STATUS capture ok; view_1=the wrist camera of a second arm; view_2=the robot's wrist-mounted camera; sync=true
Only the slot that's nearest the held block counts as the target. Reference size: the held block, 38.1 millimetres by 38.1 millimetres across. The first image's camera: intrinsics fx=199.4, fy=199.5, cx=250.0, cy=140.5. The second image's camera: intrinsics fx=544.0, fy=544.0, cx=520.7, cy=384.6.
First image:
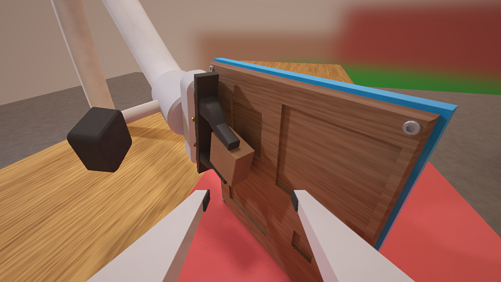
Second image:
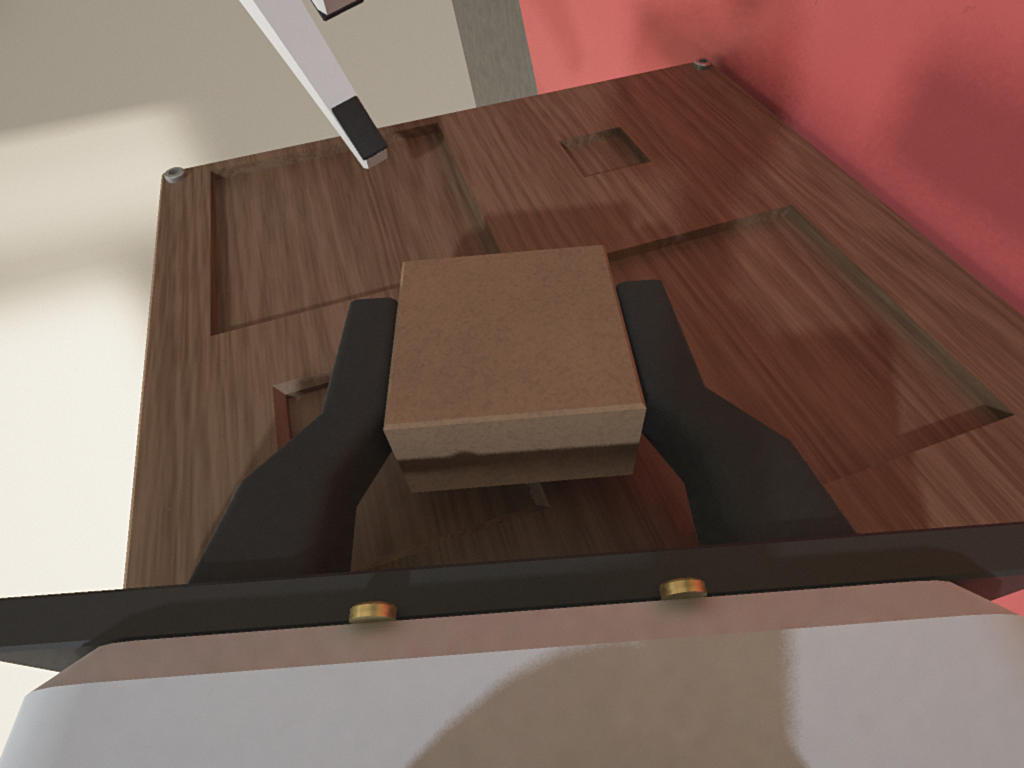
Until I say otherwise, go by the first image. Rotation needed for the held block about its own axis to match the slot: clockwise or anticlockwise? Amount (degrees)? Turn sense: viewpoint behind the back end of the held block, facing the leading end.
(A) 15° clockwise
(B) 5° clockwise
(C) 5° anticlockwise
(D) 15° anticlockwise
D

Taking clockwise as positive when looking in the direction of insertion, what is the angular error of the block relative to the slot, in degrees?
15°

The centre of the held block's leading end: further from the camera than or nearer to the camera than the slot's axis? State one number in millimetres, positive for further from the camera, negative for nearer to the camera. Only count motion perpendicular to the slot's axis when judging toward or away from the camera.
15

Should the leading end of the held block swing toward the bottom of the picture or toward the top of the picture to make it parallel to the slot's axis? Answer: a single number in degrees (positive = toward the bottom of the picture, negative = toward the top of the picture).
1

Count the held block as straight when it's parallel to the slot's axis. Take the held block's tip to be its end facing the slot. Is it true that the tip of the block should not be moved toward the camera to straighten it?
No

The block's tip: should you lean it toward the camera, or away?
toward

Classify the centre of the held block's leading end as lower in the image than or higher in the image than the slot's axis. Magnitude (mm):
Lower, 19 mm

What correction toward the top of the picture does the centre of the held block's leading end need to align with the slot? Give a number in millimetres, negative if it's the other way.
19

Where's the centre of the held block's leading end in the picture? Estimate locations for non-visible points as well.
[239, 152]

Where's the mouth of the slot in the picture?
[244, 129]

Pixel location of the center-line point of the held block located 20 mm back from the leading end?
[221, 160]

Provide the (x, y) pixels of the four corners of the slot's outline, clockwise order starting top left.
[231, 101], [260, 114], [259, 158], [233, 140]

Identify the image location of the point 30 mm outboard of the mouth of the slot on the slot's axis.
[216, 138]

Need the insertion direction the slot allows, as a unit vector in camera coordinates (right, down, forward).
[0.79, -0.30, 0.53]

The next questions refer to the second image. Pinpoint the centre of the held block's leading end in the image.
[515, 397]

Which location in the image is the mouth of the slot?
[399, 441]

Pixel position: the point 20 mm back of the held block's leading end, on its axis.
[508, 324]

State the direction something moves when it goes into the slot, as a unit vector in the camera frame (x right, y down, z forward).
[0.04, 0.59, 0.81]

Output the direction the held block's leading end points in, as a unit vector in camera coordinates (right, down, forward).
[0.06, 0.62, 0.78]

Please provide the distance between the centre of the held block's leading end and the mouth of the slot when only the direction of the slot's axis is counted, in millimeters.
6 mm

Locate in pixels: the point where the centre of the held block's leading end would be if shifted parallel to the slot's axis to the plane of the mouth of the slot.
[517, 414]

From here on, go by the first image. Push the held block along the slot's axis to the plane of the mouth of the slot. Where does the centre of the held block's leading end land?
[243, 150]
